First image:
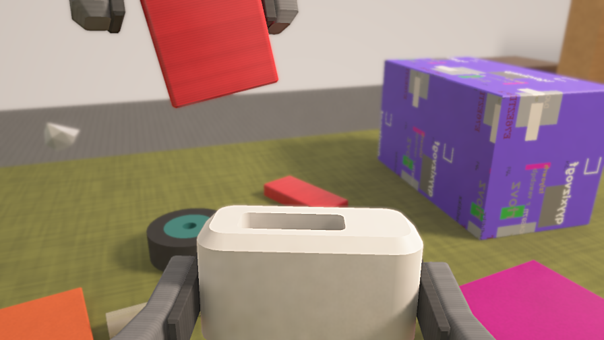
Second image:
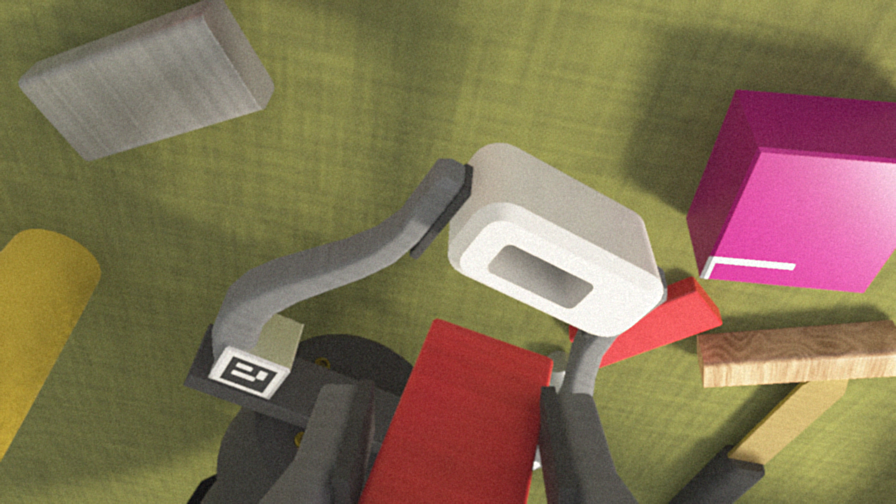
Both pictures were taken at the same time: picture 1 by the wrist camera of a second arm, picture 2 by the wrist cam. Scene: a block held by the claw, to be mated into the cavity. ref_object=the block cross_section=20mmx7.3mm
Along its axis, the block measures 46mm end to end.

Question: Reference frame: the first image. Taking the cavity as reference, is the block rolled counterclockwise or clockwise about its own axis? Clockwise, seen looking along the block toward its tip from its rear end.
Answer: Counterclockwise
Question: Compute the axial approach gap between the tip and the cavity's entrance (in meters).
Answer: 0.0250
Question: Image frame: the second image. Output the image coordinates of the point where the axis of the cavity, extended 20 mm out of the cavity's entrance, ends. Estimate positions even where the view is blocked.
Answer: (548, 357)
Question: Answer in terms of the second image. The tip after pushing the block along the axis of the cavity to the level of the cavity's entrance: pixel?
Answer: (487, 249)
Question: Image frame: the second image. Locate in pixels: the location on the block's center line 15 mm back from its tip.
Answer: (467, 423)
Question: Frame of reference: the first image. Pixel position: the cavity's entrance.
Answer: (291, 221)
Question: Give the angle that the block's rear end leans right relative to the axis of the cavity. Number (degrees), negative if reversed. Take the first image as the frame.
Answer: -13
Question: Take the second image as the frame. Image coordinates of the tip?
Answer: (488, 351)
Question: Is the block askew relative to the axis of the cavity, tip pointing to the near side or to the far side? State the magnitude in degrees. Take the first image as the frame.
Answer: 1 deg to the far side
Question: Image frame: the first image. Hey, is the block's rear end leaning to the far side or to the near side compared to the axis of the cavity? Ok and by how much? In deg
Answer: 1 deg to the near side
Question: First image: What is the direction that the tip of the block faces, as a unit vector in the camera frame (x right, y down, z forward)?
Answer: [0.21, 0.93, 0.31]
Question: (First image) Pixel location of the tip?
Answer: (225, 93)
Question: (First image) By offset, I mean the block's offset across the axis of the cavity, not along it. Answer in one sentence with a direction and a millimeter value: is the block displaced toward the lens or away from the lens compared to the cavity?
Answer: It is displaced 2.0 mm away from the lens.
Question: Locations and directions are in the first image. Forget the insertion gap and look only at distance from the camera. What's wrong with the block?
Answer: Too far from the camera.
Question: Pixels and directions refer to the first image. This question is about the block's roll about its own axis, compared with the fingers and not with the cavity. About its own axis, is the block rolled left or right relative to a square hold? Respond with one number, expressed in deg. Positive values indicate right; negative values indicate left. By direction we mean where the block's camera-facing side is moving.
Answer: -12
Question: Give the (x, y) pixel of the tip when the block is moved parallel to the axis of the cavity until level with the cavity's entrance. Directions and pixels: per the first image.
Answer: (229, 218)
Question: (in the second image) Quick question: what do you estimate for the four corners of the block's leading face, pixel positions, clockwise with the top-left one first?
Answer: (436, 317), (551, 358), (539, 383), (428, 344)
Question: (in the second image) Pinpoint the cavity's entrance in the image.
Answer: (540, 278)
